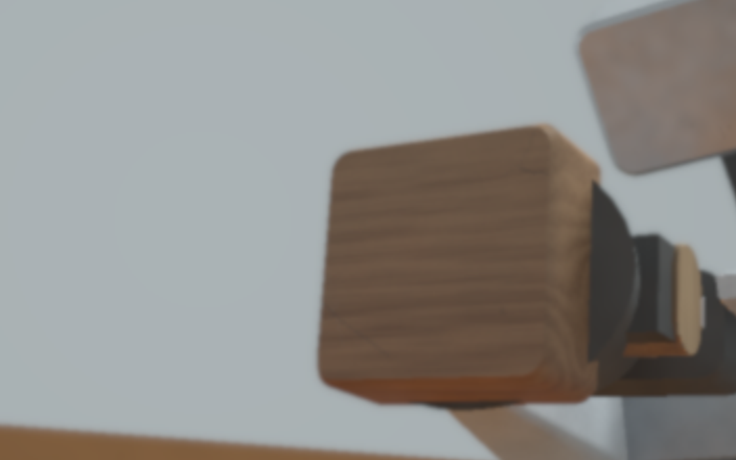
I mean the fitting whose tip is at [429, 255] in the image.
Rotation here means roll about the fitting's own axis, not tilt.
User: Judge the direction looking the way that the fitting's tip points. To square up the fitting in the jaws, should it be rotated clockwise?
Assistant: Yes
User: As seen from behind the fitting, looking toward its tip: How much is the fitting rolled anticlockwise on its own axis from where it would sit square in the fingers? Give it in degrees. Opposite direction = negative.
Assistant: 6
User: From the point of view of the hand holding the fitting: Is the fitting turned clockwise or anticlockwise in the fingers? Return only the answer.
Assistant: Anticlockwise
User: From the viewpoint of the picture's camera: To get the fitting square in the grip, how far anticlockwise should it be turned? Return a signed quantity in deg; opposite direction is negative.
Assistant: 6
